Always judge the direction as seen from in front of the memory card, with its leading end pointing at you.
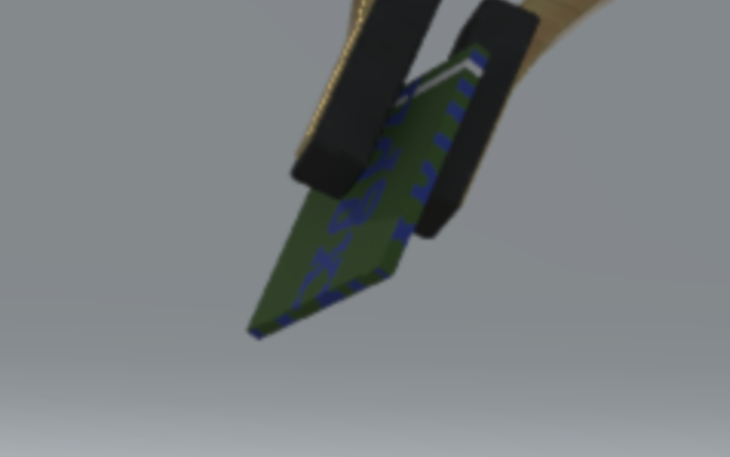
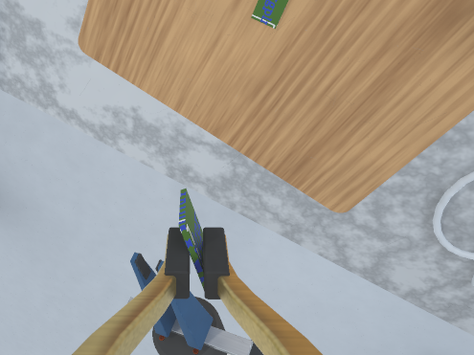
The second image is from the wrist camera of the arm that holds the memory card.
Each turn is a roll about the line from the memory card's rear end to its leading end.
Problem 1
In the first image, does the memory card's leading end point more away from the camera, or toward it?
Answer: toward
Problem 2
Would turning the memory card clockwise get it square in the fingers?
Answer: no
